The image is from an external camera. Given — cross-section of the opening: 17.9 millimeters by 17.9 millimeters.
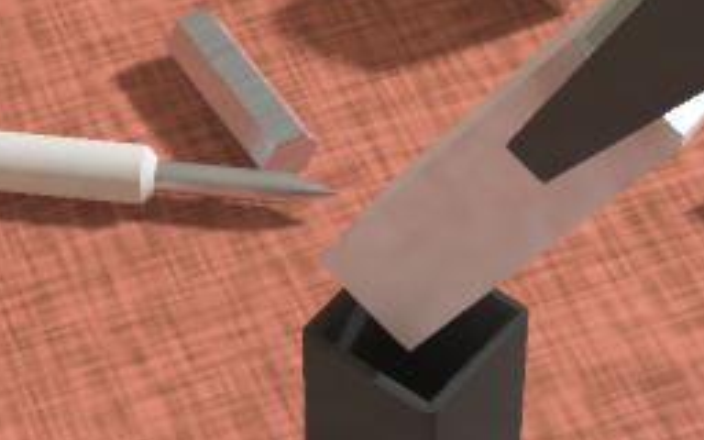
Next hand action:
Swing the gripped peg's rear end 22 degrees to the left and 19 degrees away from the viewer, pivoting on its tip. Roll it 2 degrees clockwise, as seen from its rear end. Shift the gripped peg 2 mm to the right and 4 mm toward the viewer. Then push it straight in.

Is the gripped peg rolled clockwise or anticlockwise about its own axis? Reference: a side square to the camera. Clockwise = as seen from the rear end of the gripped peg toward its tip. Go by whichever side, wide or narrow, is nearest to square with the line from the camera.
anticlockwise

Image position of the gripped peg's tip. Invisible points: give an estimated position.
(399, 265)

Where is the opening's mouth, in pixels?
(415, 321)

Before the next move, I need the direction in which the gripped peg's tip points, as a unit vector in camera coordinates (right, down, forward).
[-0.32, 0.30, 0.90]

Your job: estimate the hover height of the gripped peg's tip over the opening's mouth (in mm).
7
